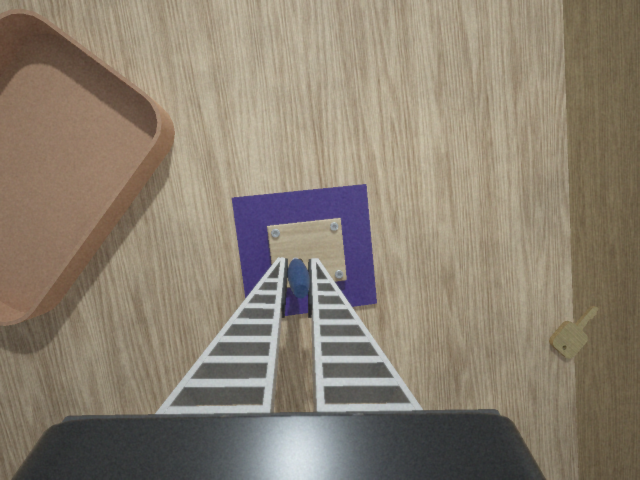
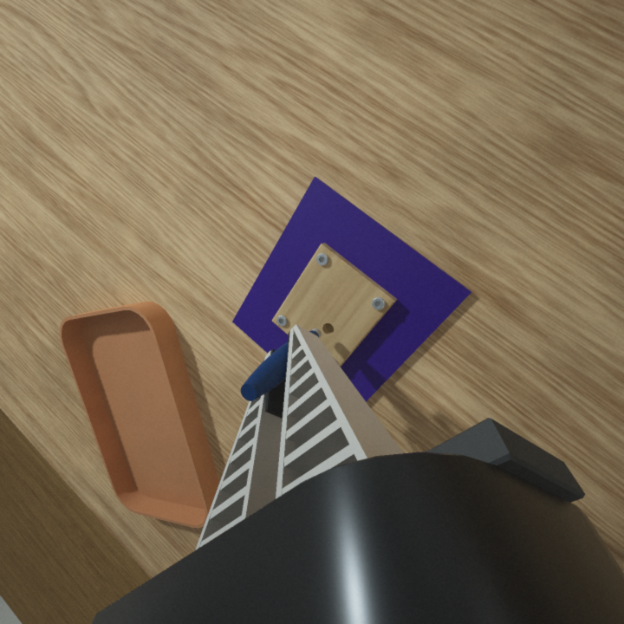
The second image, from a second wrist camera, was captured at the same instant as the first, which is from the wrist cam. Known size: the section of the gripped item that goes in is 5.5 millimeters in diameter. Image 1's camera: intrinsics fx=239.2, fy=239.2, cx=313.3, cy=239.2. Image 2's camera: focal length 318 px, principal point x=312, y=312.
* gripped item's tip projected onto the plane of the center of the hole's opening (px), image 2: x=322, y=328
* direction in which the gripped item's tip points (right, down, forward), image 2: [0.36, -0.24, 0.90]

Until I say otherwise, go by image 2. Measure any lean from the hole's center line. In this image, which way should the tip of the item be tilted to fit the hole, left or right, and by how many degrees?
Right, 2 degrees

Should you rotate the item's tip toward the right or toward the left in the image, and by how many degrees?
Toward the right, 2°
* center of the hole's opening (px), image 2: x=328, y=329
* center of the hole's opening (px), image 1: x=298, y=262
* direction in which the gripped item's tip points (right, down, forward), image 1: [-0.11, -0.11, 0.99]
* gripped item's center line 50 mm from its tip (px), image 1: x=299, y=281
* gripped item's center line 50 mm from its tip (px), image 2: x=269, y=374
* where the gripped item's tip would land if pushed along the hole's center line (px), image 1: x=295, y=259
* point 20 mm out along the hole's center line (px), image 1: x=299, y=268
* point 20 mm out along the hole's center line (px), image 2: x=313, y=341
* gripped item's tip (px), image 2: x=316, y=333
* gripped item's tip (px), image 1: x=295, y=261
